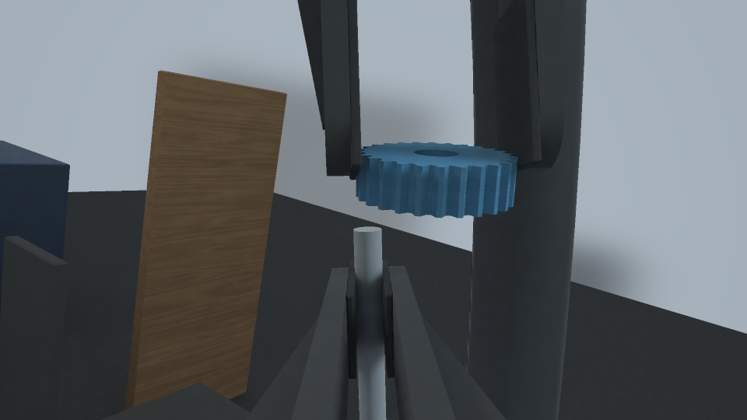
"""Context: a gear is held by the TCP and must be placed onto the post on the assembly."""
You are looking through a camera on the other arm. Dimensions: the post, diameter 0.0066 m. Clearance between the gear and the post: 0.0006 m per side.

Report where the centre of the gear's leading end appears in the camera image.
(433, 197)
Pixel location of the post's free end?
(367, 229)
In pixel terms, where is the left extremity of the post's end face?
(353, 229)
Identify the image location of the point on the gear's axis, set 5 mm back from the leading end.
(435, 169)
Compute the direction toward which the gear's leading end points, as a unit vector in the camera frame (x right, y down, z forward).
[-0.03, 0.97, 0.25]
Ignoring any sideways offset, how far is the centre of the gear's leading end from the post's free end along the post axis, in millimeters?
11.0 mm
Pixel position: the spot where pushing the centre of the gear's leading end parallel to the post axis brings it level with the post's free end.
(434, 257)
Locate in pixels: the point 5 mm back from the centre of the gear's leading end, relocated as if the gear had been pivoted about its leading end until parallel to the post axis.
(433, 169)
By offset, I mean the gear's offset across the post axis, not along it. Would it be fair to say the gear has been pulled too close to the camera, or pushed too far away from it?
pulled
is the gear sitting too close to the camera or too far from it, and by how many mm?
too close to the camera, 28.7 mm
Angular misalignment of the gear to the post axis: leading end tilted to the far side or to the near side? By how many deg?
6 deg to the far side
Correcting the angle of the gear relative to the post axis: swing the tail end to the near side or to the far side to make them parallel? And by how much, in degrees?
6 deg to the far side
